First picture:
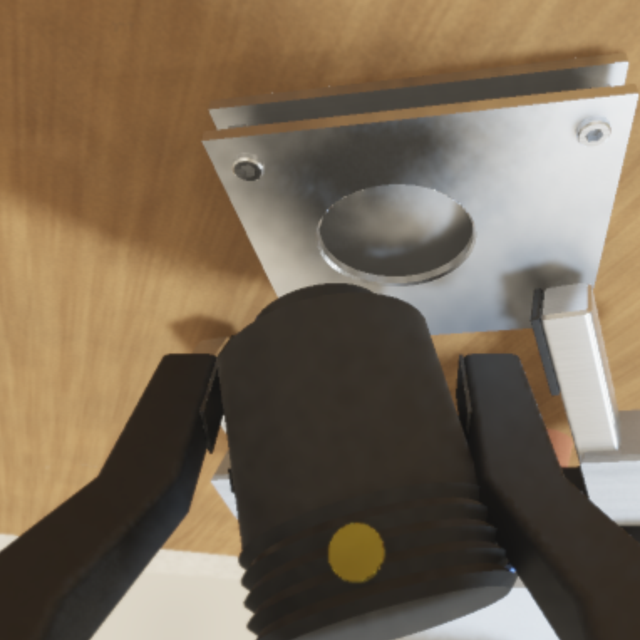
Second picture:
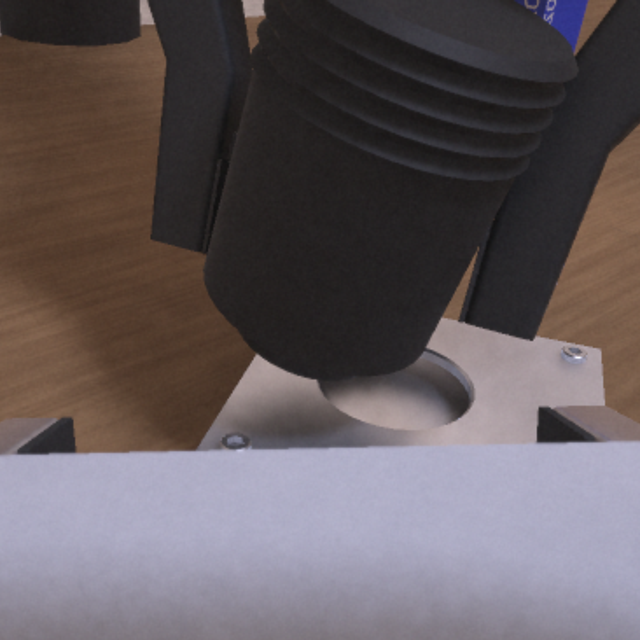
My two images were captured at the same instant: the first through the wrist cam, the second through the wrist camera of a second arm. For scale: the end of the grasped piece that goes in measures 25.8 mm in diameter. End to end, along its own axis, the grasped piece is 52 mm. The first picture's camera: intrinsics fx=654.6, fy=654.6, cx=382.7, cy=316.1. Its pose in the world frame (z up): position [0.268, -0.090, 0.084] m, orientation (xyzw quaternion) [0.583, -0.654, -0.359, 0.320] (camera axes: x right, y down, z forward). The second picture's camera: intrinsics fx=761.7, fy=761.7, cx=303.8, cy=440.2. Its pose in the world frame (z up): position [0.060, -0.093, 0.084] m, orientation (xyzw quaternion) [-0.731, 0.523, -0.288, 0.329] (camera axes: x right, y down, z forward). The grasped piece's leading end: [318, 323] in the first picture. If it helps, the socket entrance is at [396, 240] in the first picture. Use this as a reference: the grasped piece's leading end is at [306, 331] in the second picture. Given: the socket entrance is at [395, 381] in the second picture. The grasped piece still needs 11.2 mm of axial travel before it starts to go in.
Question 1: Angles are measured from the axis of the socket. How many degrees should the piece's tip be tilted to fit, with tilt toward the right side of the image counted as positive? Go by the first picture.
14°

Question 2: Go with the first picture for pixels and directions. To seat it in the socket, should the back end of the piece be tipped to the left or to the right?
left

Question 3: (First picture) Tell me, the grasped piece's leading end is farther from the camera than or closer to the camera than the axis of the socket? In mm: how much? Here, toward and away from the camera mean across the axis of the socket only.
11 mm farther

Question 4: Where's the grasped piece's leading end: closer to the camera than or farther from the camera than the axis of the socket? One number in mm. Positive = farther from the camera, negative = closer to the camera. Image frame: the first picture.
11

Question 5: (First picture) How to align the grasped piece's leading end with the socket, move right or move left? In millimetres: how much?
14 mm right
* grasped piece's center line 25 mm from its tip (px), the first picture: [348, 449]
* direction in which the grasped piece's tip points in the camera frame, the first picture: [-0.24, -0.82, 0.52]
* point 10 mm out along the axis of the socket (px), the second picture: [404, 332]
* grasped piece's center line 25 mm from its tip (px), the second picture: [358, 195]
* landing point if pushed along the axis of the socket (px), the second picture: [301, 386]
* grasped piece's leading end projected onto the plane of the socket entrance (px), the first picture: [321, 274]
